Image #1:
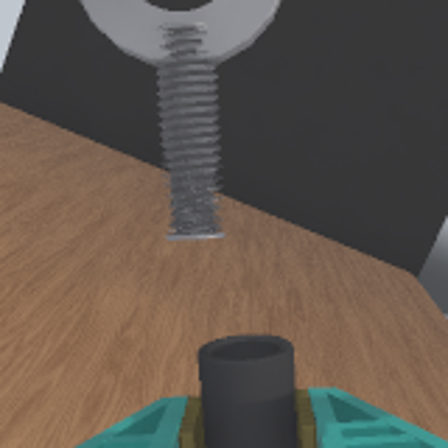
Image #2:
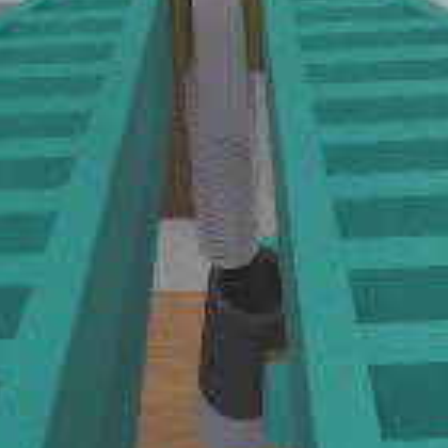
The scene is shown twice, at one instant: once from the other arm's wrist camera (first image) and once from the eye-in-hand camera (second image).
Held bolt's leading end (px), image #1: (195,238)
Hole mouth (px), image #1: (245,346)
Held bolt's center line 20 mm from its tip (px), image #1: (188,113)
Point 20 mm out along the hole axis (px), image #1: (236,221)
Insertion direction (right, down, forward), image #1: [0.06, 0.98, 0.21]
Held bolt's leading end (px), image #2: (229,242)
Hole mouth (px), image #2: (253,280)
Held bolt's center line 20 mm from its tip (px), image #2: (223,142)
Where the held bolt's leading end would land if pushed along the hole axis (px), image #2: (221,319)
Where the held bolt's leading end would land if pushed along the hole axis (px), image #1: (203,339)

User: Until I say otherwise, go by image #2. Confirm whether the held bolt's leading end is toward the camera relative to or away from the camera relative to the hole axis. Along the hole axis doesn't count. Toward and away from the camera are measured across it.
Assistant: Toward

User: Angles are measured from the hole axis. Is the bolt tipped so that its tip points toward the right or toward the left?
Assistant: Its tip points toward the right.

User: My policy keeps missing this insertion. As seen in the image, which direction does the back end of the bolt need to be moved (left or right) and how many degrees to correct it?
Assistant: Right, 7 degrees

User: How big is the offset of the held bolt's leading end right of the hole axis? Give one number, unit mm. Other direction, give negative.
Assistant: -4

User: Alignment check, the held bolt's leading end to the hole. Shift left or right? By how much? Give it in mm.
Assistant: 4 mm right

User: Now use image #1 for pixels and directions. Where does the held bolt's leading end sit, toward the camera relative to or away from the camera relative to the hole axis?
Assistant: Away

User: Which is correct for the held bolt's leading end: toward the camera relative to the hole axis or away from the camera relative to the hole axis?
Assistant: Away
